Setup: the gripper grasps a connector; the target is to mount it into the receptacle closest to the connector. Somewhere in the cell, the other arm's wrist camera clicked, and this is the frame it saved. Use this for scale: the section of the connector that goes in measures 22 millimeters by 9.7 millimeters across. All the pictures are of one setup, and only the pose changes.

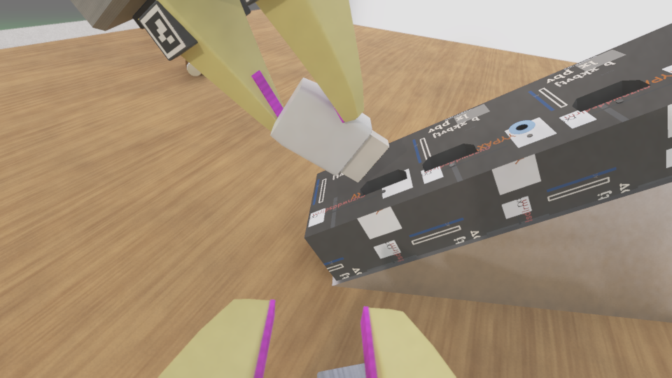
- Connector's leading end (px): (372, 159)
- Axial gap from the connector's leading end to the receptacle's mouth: 10.9 mm

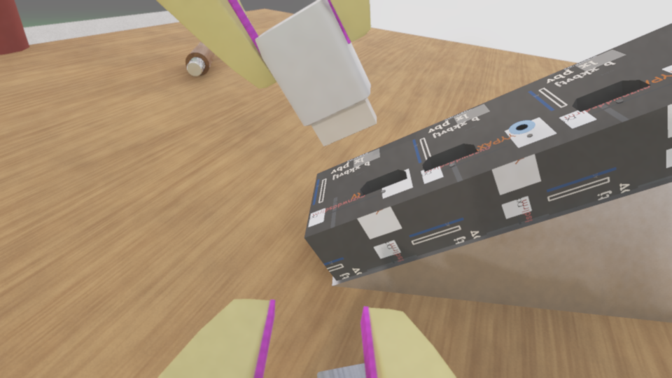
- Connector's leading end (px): (350, 130)
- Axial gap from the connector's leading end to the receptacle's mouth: 33.0 mm

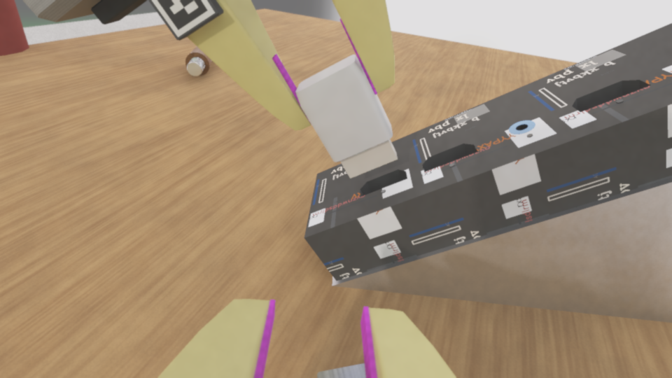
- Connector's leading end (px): (373, 163)
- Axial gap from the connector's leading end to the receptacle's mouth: 10.4 mm

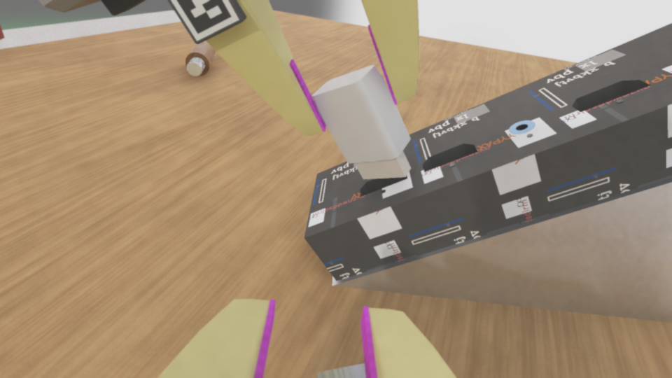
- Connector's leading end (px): (388, 171)
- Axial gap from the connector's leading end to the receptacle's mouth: 5.4 mm

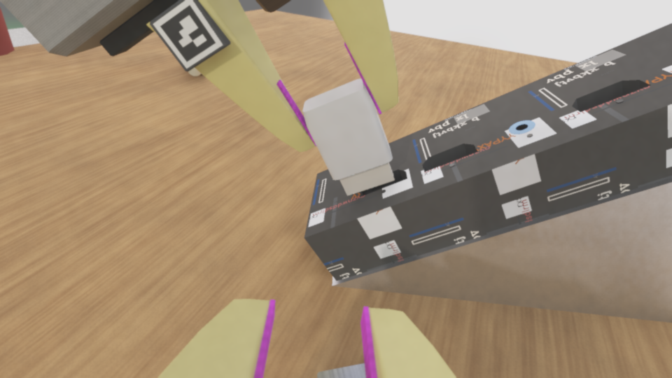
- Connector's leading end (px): (370, 182)
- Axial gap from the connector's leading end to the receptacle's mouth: 2.4 mm

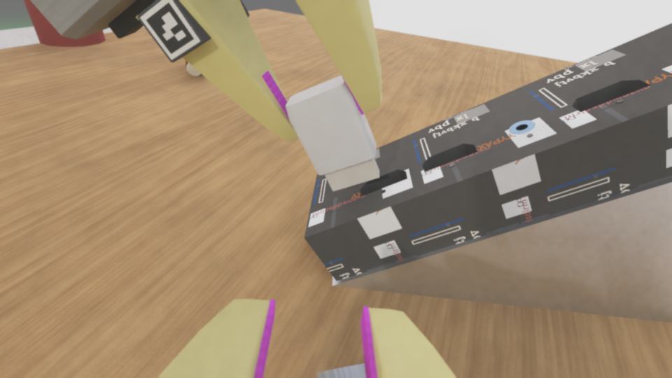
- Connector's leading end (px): (356, 179)
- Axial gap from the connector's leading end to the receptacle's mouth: 6.4 mm

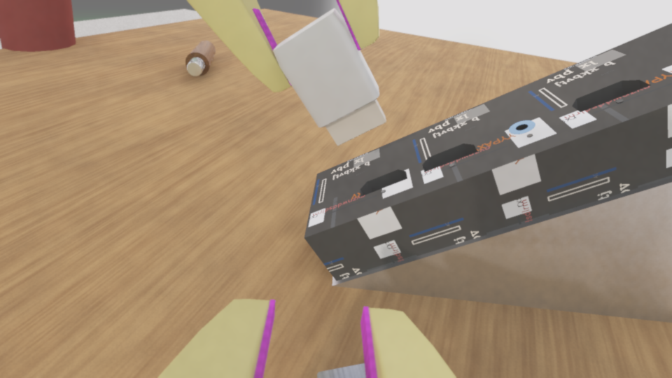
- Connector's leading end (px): (361, 129)
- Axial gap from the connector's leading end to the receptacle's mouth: 27.3 mm
